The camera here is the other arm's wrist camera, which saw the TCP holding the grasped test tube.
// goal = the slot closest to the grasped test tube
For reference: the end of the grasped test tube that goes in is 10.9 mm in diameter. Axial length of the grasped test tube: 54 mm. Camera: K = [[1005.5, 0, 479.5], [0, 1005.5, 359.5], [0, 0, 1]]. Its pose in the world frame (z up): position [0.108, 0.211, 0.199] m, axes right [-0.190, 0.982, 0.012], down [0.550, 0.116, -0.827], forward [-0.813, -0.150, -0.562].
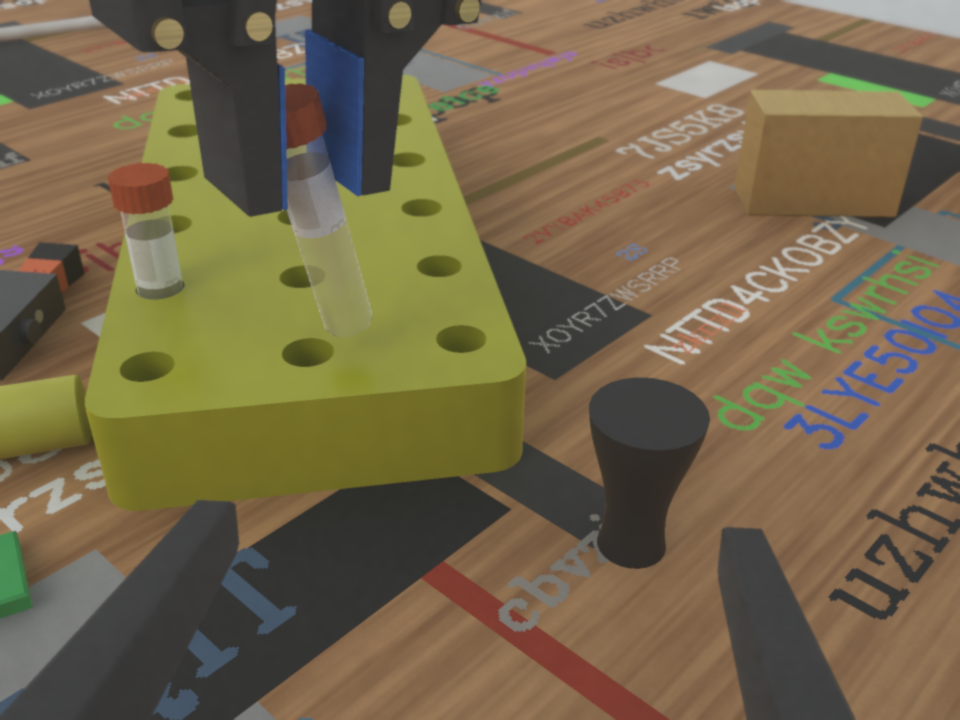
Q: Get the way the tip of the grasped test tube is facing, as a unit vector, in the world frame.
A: [-0.13, 0.14, -0.98]
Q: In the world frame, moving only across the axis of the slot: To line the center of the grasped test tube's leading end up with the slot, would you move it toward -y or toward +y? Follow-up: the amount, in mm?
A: -y, 9 mm
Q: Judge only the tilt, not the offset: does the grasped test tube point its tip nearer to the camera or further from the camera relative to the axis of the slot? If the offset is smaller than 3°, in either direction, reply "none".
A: Further
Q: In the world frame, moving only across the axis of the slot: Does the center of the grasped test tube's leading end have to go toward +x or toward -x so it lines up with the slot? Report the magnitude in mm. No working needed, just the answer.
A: +x, 3 mm
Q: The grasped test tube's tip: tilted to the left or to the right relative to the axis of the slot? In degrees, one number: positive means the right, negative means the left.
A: +10
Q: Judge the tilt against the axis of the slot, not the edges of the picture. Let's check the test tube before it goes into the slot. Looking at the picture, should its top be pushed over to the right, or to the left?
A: Right
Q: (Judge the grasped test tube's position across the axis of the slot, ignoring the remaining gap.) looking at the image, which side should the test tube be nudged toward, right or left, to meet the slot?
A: left
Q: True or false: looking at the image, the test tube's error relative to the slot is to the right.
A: True
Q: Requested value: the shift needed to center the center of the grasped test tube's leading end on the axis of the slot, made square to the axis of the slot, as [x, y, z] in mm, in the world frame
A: [2.5, -9.4, 0.0]
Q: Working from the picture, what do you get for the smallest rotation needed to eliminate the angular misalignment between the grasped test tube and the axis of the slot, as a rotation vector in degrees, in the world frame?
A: [-8, -7, 0]
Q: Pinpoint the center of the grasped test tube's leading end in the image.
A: (349, 323)
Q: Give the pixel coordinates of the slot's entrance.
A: (308, 352)
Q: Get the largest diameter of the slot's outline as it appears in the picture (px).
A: 52 px
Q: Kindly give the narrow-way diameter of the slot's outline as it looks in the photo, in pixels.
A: 28 px
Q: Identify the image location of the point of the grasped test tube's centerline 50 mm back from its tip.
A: (288, 118)
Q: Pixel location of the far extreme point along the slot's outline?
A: (307, 338)
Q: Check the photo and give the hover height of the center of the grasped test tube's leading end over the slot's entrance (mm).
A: 7 mm
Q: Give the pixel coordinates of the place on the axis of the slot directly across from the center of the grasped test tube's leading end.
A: (305, 324)
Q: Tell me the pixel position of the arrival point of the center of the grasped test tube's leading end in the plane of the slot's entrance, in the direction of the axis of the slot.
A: (351, 350)
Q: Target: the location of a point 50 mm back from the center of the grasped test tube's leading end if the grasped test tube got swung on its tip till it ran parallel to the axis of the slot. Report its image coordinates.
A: (333, 104)
